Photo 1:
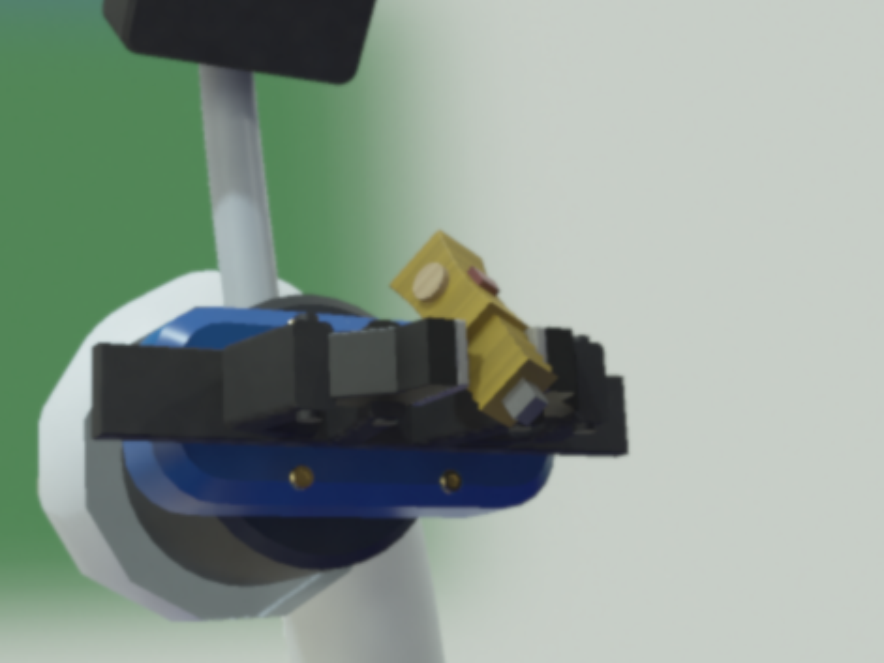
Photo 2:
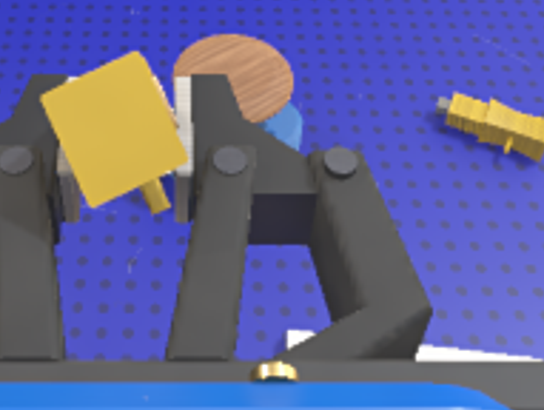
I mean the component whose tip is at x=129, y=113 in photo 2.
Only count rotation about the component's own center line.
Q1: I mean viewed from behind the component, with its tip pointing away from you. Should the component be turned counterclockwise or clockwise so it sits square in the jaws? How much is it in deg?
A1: Clockwise, 25.2°

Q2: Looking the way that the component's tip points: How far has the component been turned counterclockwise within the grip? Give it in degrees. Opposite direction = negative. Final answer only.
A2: 25.2

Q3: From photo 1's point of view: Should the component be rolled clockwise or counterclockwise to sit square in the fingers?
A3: Counterclockwise

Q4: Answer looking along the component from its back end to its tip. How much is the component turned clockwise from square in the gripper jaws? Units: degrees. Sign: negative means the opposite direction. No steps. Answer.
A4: -25.2
